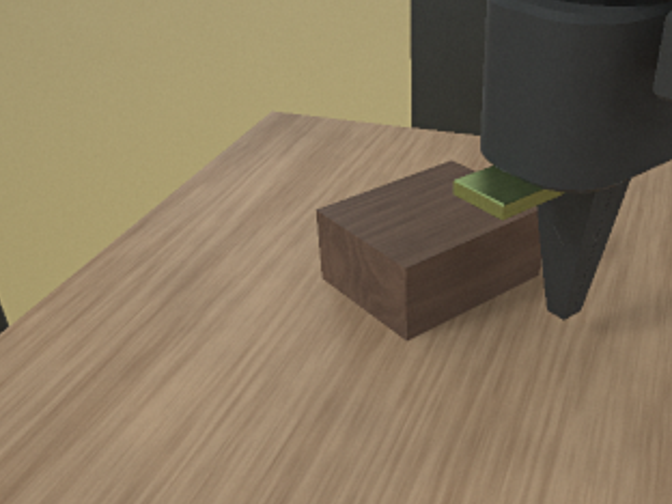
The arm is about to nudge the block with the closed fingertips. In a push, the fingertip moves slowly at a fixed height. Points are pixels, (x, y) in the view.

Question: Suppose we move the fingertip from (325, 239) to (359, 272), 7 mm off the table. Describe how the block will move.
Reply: It slides, and turns counterclockwise by about 20° (seen from above).
